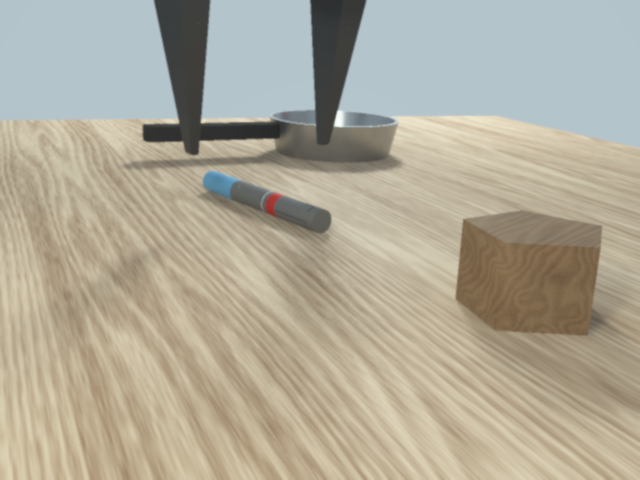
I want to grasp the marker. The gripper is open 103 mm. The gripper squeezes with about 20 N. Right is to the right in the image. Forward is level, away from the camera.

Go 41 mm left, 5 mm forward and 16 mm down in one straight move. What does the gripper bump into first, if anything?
Nothing
